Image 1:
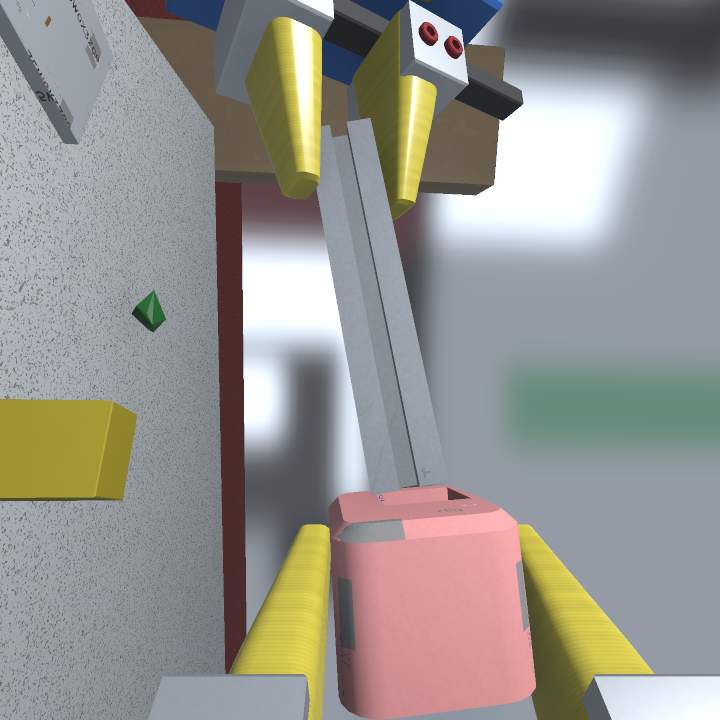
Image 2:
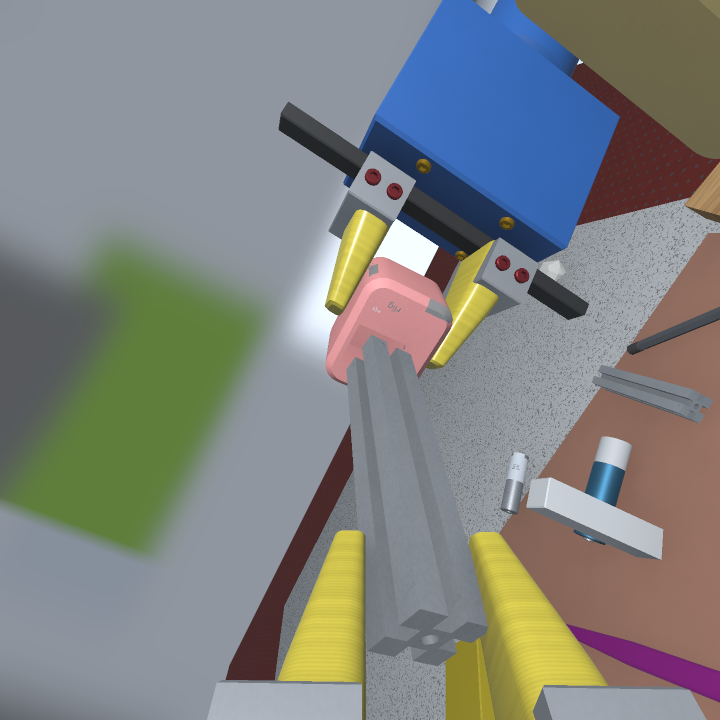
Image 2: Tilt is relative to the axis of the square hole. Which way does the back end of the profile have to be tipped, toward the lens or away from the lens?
Toward the lens

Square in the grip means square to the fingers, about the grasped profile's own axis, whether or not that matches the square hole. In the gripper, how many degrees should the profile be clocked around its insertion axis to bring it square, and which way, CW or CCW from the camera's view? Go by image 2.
32° CCW

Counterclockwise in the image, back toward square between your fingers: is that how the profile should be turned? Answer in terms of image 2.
Yes

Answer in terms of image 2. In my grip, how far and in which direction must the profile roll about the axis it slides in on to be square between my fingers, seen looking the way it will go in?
32° counterclockwise

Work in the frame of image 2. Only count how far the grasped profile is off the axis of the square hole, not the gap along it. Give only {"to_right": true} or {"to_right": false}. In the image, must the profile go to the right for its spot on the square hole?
{"to_right": false}

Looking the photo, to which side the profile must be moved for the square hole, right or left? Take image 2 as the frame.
Left

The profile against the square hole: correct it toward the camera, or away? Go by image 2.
toward the camera

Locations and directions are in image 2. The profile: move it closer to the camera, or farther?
Closer

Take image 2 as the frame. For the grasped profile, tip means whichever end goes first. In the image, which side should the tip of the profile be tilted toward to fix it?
Right

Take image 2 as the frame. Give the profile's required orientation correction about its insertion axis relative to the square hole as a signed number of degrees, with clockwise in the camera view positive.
-6°

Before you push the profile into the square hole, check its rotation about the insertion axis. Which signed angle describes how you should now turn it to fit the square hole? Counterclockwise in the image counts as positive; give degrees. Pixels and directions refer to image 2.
+6°

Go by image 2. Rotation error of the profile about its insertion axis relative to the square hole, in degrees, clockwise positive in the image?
+6
